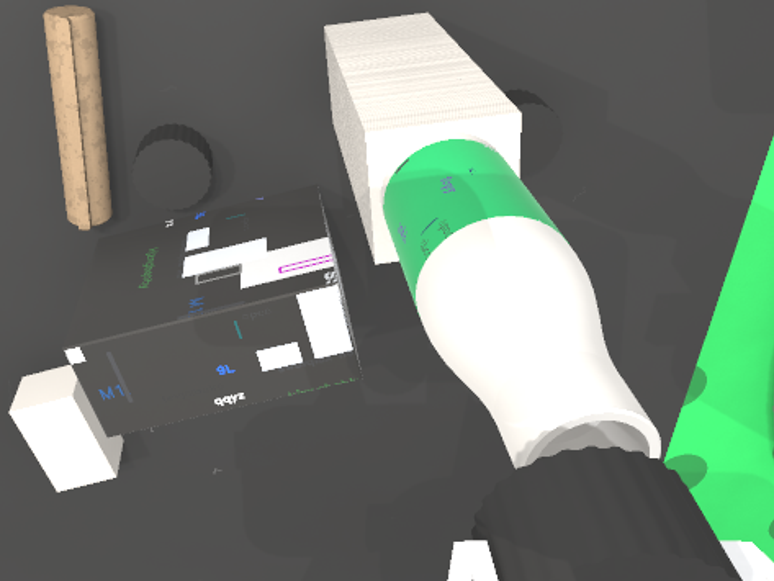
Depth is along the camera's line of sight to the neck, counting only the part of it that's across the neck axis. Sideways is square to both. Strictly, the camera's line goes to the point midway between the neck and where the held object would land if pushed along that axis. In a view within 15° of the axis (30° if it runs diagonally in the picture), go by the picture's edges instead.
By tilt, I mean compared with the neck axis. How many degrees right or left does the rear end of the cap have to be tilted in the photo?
3.1° right.

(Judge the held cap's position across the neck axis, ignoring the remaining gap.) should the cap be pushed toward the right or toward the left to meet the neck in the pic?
toward the right

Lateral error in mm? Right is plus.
-4.5 mm

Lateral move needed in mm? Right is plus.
4.5 mm
